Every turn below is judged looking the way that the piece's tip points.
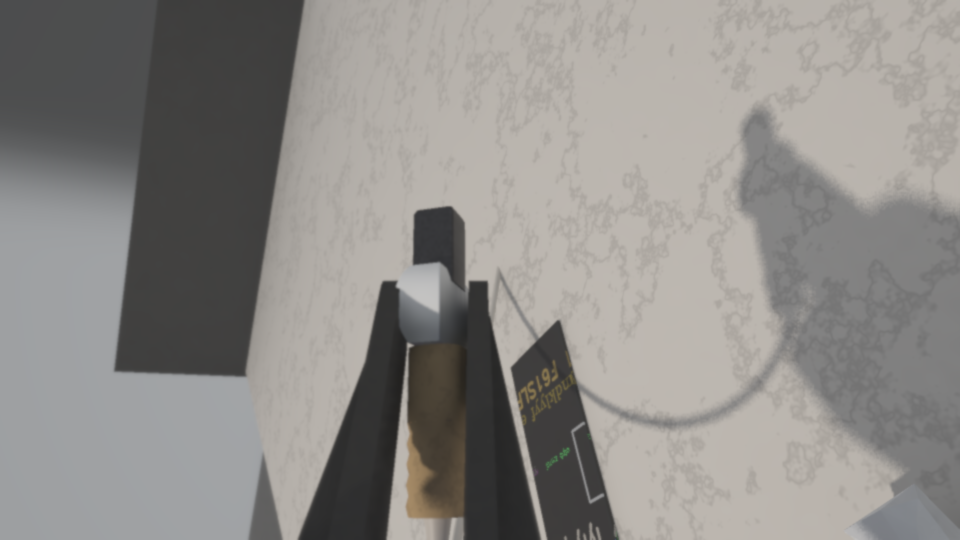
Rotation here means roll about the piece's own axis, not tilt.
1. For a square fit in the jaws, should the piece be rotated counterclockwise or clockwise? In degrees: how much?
17° clockwise
